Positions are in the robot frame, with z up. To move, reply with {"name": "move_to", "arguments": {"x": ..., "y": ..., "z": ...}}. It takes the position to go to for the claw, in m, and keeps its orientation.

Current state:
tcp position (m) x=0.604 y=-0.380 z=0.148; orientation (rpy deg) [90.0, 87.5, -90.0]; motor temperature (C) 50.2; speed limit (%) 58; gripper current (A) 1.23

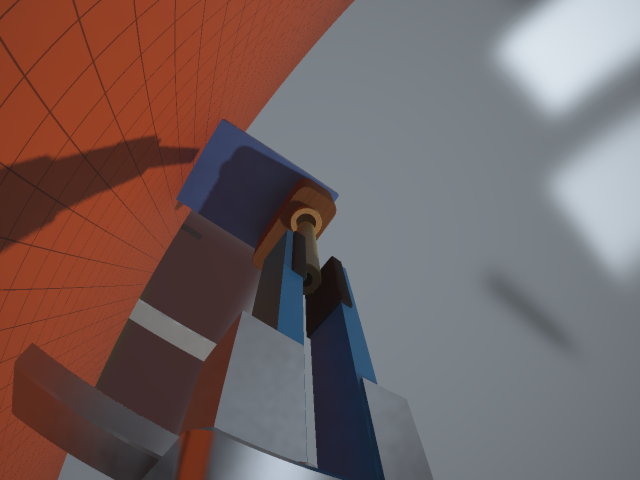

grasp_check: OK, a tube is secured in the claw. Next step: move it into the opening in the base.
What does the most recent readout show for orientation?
[90.0, 87.5, -90.0]
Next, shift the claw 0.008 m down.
{"name": "move_to", "arguments": {"x": 0.604, "y": -0.380, "z": 0.140}}
